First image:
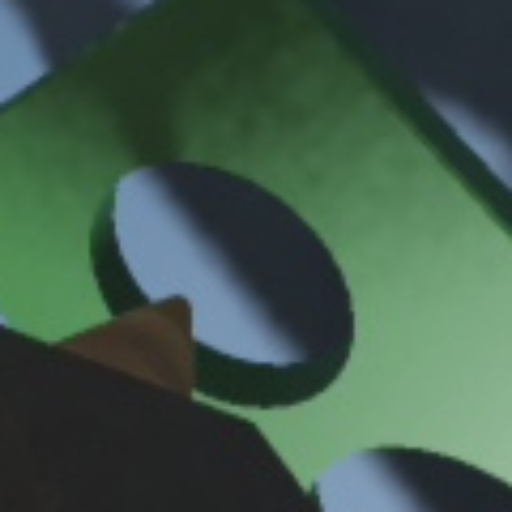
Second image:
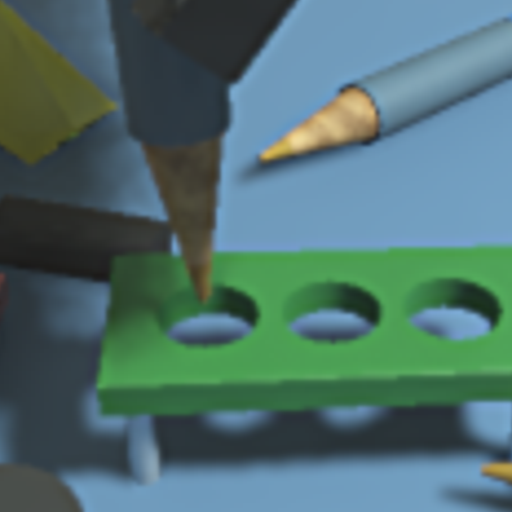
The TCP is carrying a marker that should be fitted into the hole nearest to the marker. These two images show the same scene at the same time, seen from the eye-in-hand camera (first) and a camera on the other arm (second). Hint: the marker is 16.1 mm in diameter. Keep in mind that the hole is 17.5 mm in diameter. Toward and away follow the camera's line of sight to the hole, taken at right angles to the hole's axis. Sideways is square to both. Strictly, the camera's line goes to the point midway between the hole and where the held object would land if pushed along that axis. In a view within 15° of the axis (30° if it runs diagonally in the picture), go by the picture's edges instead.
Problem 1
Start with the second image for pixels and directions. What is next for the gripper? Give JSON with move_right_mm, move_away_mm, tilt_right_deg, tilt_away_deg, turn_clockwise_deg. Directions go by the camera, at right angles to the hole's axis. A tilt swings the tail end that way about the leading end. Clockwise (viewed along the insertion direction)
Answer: {"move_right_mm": 0.7, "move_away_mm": 1.2, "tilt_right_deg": 3, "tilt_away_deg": -5, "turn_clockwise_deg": 0}
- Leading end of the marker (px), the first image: (180, 306)
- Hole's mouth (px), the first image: (213, 282)
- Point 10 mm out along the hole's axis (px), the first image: (181, 345)
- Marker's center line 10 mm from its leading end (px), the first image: (146, 358)
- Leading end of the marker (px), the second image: (203, 299)
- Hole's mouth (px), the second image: (208, 315)
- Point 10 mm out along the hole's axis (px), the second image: (205, 267)
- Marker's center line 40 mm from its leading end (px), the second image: (174, 77)
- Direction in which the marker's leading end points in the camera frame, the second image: [0.03, 0.85, 0.53]
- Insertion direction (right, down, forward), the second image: [-0.04, 0.81, 0.59]
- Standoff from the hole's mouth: 4.3 mm
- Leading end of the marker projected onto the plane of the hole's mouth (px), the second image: (204, 319)
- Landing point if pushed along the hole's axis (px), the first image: (193, 281)
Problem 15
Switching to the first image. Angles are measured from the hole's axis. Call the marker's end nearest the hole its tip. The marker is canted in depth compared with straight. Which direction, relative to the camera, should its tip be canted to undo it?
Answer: Toward the camera
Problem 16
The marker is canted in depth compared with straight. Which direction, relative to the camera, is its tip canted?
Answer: Away from the camera
